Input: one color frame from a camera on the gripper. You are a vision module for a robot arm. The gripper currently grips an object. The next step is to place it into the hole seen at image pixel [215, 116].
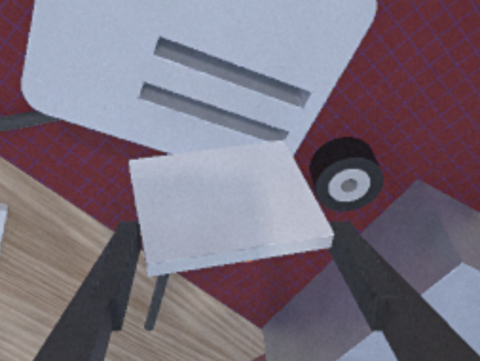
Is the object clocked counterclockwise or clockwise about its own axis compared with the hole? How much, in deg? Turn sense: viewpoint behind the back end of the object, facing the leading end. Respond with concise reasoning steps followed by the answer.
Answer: Across its leading end, its midline runs from (129, 166) to (282, 146)
Matched to the hole, that would run from (132, 141) to (274, 169)
So it's rolled about 22° counterclockwise
=> Counterclockwise, 22°
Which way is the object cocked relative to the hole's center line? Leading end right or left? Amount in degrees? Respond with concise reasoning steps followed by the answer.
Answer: Leading end at (207, 156)
30 mm back along its center line: (229, 217)
If it were straight, that would be at (208, 214)
The difference has a component of 20.2 px right
At about 3.47 px/mm, that's 20.2 / 3.47 = 5.8 mm
Its back end leans asin(5.8 / 30) = 11° that way, so its leading end points left
=> Left, 11°
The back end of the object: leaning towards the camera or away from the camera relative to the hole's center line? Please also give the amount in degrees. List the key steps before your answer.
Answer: If it were straight, the object would be seen about 34° from end-on
It's seen about 39° from end-on
Its back end leans 39 - 34 = 5° away from the camera, so its leading end points towards the camera
=> Away, 5°
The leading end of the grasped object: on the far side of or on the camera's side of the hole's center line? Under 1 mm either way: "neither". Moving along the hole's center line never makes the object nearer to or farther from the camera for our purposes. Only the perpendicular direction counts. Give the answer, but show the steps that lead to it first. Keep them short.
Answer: Leading end at (207, 156), hole at (215, 116)
Gap along the axis ≈ 12.0 mm
Pushed straight in, it lands at (207, 136)
Its miss has a component of 20.3 px away from the camera
Scale that way ≈ 2.56 px/mm
Offset = 20.3 / 2.56 = 7.9 mm
=> Far side
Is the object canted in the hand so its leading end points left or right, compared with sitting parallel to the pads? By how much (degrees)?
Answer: Left, 11°
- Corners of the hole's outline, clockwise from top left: (143, 82), (289, 132), (281, 146), (138, 98)
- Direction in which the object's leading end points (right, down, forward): [-0.20, -0.68, 0.70]
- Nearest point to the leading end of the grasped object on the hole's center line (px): (216, 134)
